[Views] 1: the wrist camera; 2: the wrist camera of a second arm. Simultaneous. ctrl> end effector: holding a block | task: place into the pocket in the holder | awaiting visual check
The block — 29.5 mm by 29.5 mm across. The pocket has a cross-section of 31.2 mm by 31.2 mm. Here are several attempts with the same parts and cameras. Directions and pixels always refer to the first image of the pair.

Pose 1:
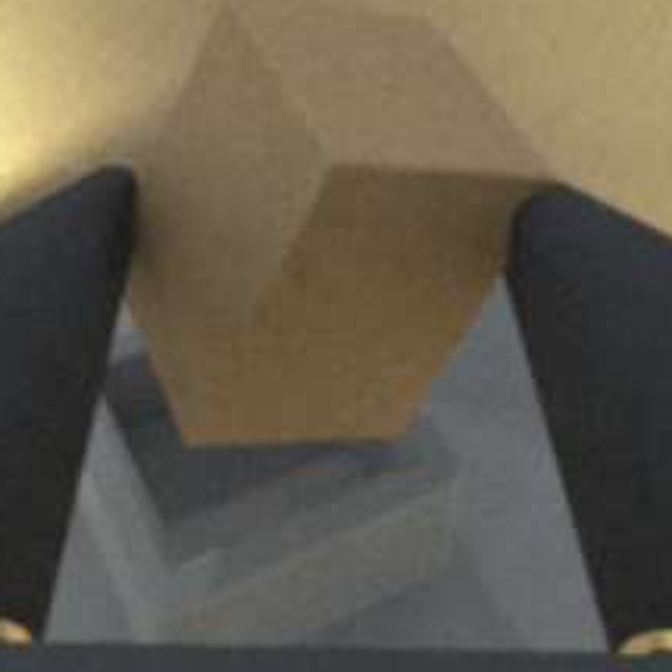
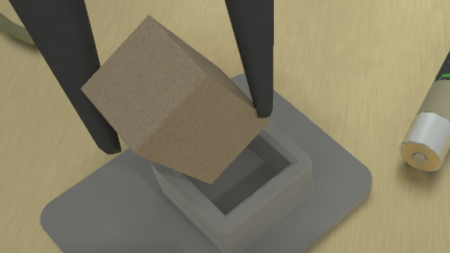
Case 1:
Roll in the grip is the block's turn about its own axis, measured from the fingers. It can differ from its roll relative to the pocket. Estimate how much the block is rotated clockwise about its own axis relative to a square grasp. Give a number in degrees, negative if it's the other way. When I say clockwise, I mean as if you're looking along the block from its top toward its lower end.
-25.2

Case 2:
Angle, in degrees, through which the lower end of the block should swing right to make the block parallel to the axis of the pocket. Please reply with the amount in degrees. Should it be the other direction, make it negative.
24.3

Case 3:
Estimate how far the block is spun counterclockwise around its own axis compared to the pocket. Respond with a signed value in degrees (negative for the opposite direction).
-4.2
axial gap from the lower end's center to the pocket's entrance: 17.4 mm

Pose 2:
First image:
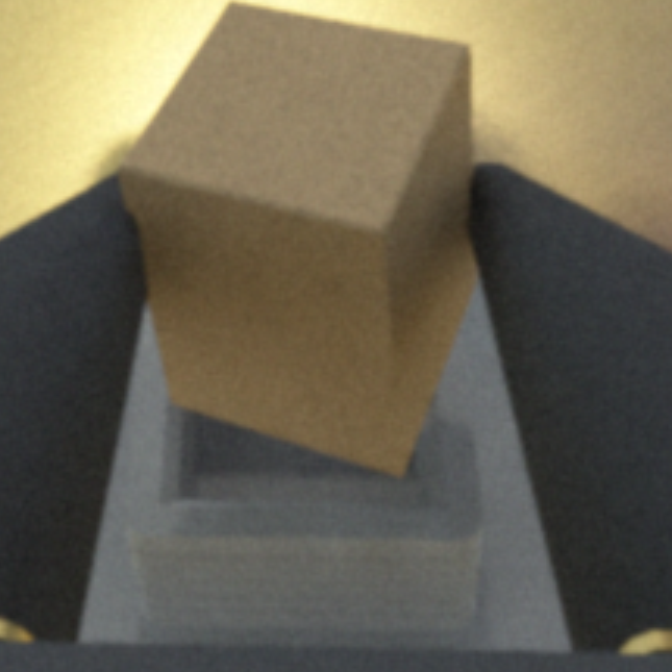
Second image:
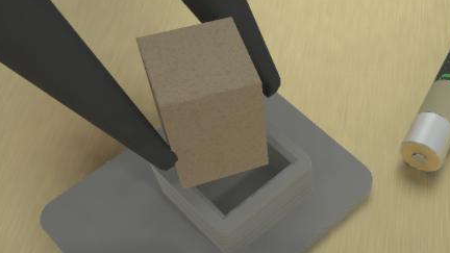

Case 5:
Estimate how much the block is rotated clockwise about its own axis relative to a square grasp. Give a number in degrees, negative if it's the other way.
22.2

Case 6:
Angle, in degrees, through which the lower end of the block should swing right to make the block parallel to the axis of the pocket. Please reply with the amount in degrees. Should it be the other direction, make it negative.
-3.9

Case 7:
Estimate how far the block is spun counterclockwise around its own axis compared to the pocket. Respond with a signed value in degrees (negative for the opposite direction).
-22.2
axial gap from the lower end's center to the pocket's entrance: 11.1 mm

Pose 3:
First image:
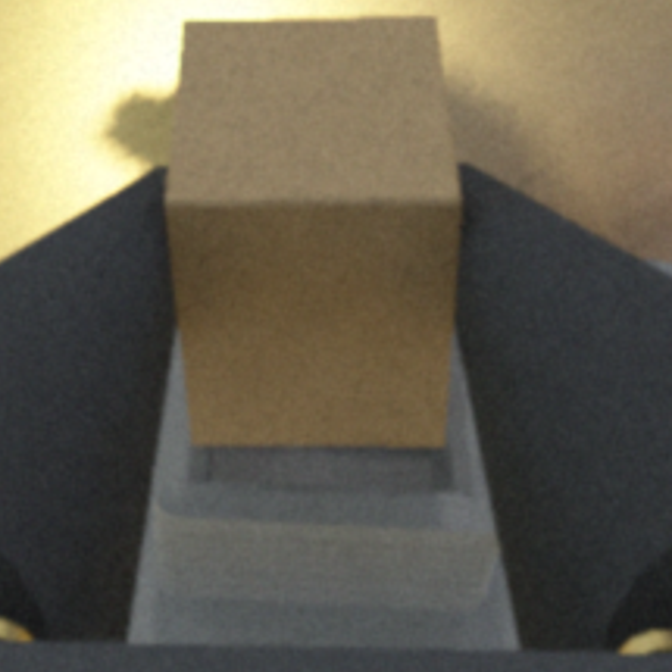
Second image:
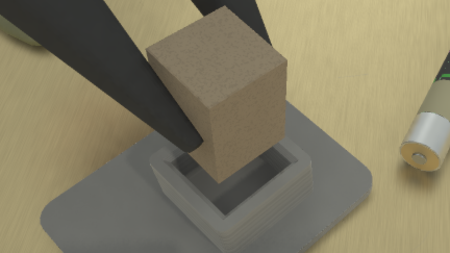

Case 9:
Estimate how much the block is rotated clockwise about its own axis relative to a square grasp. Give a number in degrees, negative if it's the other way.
0.0

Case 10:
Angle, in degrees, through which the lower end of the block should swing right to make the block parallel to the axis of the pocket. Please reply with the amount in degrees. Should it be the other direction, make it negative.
-4.5

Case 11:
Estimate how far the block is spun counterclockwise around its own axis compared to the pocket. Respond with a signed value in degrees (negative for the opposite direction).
0.0
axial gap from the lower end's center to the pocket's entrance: 10.3 mm

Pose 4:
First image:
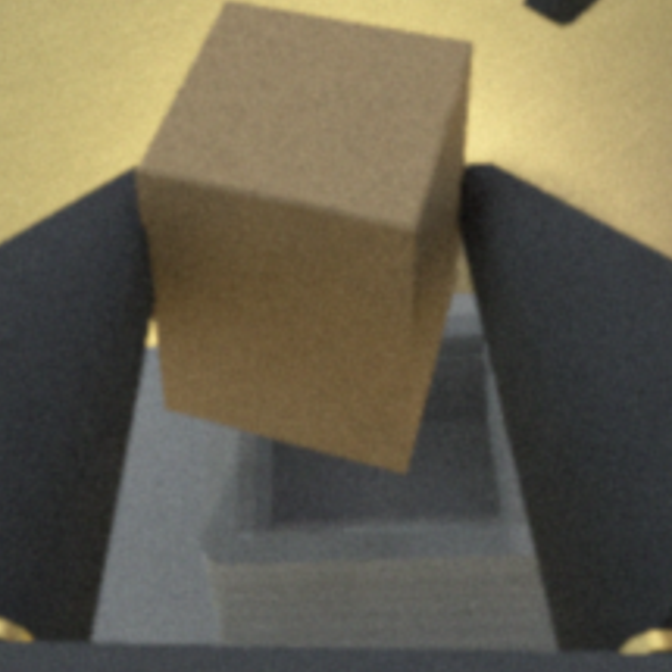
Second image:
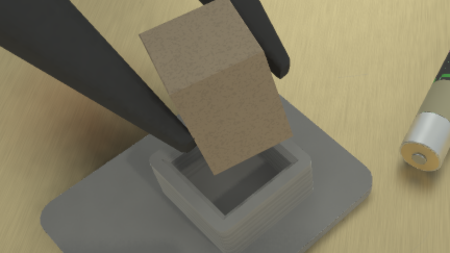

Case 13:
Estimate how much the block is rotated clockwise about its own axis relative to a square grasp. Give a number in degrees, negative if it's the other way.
16.7

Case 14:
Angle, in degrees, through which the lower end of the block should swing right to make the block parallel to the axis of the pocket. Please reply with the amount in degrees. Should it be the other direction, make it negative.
4.2

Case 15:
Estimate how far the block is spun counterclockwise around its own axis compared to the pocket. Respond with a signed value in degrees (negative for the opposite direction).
-16.7
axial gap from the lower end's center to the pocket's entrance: 13.4 mm

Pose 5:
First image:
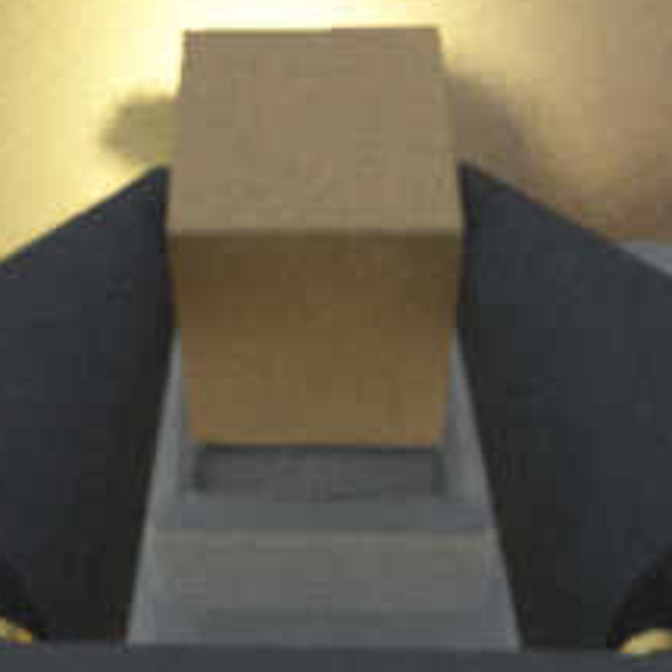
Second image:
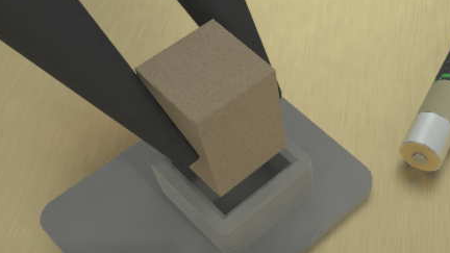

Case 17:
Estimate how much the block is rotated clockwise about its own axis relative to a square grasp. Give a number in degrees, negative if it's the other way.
0.0

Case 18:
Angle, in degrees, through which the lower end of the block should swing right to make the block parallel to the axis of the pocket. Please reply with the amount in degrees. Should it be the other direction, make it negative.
0.4

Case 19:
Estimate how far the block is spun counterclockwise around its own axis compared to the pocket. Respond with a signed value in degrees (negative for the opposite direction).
0.0
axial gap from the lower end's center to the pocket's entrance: 8.2 mm
